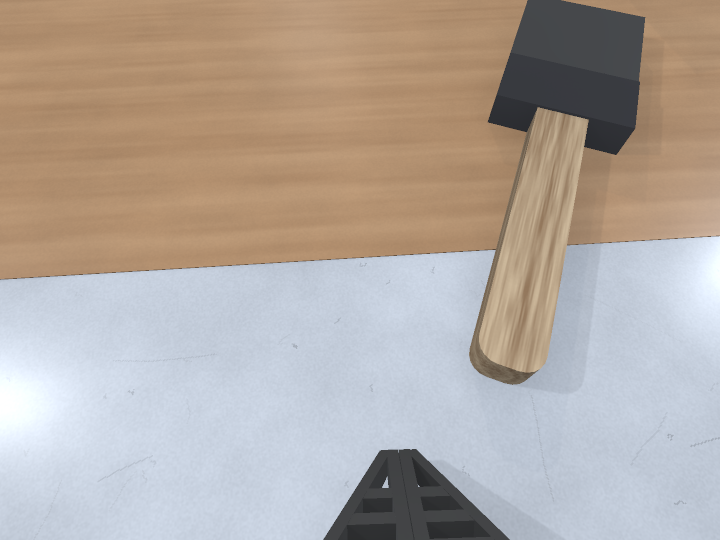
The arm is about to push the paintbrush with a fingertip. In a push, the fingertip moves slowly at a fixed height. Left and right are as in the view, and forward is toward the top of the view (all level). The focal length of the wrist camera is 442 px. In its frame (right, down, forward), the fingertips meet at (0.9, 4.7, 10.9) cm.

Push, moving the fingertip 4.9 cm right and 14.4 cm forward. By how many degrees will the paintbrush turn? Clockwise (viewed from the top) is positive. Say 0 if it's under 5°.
11

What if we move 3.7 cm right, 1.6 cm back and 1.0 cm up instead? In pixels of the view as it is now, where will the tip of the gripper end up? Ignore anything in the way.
(579, 534)

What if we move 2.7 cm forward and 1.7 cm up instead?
(398, 332)

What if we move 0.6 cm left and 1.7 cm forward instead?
(372, 390)
